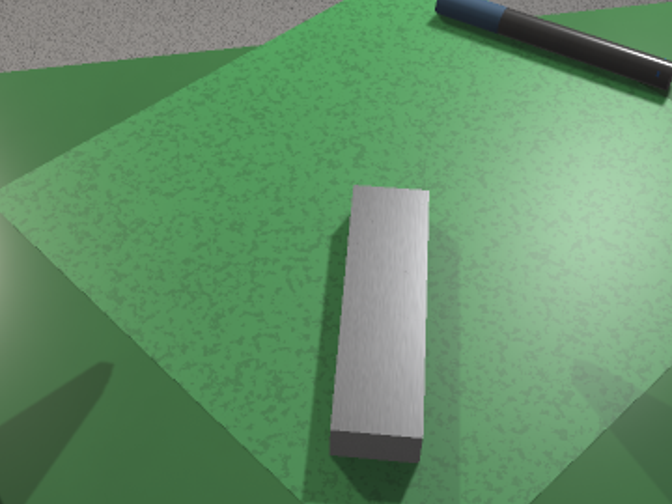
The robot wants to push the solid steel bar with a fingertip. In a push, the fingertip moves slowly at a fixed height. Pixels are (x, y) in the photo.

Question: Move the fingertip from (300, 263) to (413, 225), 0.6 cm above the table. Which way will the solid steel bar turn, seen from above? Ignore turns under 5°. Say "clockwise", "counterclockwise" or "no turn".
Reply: clockwise
